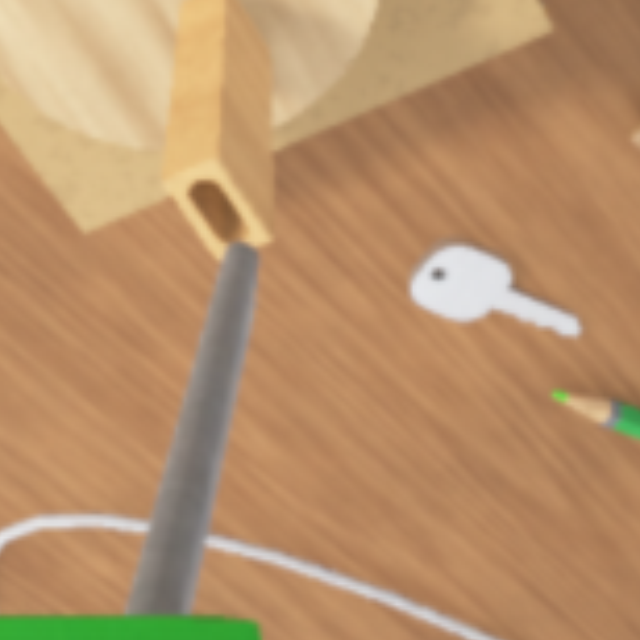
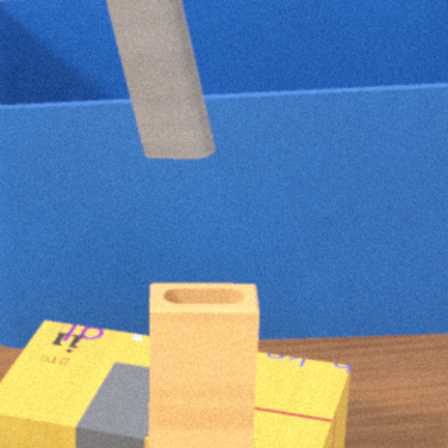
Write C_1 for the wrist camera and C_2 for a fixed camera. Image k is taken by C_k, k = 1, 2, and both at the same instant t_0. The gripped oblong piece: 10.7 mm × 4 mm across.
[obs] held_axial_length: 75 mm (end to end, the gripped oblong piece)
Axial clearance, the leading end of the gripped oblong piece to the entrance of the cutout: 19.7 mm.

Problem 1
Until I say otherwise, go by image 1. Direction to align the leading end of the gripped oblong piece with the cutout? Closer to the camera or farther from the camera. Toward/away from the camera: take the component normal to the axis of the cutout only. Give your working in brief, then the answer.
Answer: Image 1: tip at x=238, y=284, cutout at x=218, y=212
Image 2: tip at x=179, y=151, cutout at x=203, y=295
Let g be the gap along the axis, d the offset away from image 1's camera, and s the offset to the right in image 1
s ≈ 2.6 mm
In image 1 it looks 7.7 mm out along the axis: 0.62 g + 0.79 d - 0.01 s = 7.7
In image 2 it looks 19.7 mm out along the axis: 0.88 g - 0.22 d + 0.42 s = 19.7
Solving: g = 19.7 mm, d = -5.7 mm
Answer: farther

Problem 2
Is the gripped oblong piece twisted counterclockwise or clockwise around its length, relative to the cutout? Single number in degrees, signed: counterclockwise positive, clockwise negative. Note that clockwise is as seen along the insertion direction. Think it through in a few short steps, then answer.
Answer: Across its tip, its midline runs from x=221, y=281 to x=256, y=286
Matched to the cutout, that would run from x=223, y=290 to x=254, y=278
So it's rolled about 33° clockwise
Answer: -33

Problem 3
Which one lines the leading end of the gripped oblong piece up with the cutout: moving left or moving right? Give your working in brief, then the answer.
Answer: Tip at x=238, y=284, cutout at x=218, y=212
Gap along the axis ≈ 19.7 mm
Pushed straight in, it lands at x=240, y=177
Its miss has a component of 21.0 px right
Scale that way ≈ 8.04 px/mm
Offset = 21.0 / 8.04 = 2.6 mm
Answer: left

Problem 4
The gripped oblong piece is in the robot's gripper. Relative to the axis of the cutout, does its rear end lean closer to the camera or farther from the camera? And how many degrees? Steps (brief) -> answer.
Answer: Tip at x=238, y=284
30 mm back along its center line: x=197, y=454
If it were straight, that would be at x=235, y=508
The difference has a component of 44.3 px closer to the camera
At about 7.56 px/mm, that's 44.3 / 7.56 = 5.9 mm
Its rear end leans asin(5.9 / 30) = 11° that way, so its tip points farther from the camera
Answer: closer, 11 degrees

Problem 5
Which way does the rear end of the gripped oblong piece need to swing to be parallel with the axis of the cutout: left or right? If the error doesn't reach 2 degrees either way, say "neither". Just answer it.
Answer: right
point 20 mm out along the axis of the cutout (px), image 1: x=214, y=322
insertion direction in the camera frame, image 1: [0.10, -0.55, 0.83]
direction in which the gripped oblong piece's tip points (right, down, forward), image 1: [0.21, -0.37, 0.90]
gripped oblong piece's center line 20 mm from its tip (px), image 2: x=146, y=14
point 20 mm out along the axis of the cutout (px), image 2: x=207, y=164
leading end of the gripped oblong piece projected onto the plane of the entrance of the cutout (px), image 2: x=177, y=279

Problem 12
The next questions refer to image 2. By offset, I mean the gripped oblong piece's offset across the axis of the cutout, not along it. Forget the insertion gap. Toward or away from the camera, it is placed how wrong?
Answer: Too far away from the camera

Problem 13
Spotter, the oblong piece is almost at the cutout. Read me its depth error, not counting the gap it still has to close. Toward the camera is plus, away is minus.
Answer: -5.0 mm
